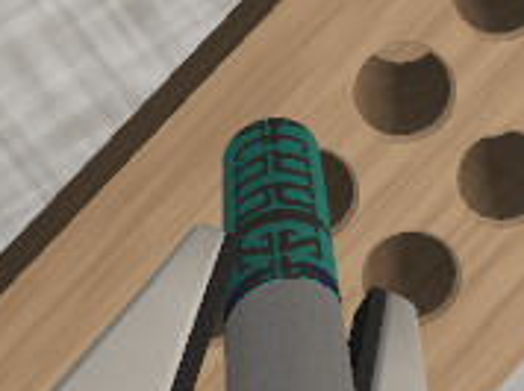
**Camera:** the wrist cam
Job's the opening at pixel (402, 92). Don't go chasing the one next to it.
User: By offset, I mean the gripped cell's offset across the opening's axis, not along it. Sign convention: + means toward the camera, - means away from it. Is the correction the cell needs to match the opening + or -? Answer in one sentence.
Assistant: The correction is +.
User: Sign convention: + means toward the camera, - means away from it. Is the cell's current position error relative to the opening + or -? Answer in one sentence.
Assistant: The error is -.
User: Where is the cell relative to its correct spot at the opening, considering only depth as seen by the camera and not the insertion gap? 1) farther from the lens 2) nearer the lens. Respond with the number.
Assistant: 1
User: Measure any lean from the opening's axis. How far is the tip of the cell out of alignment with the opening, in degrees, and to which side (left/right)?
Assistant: 9 degrees, left
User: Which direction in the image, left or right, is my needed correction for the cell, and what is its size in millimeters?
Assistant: Right, 14 mm
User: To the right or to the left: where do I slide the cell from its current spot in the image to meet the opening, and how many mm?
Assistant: To the right, 14 mm
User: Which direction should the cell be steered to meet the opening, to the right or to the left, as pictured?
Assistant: It should be steered to the right.
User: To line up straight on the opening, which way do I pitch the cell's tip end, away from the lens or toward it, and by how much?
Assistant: Away from the lens, 7°
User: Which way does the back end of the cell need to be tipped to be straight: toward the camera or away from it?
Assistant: The back end needs to be tipped toward the camera.
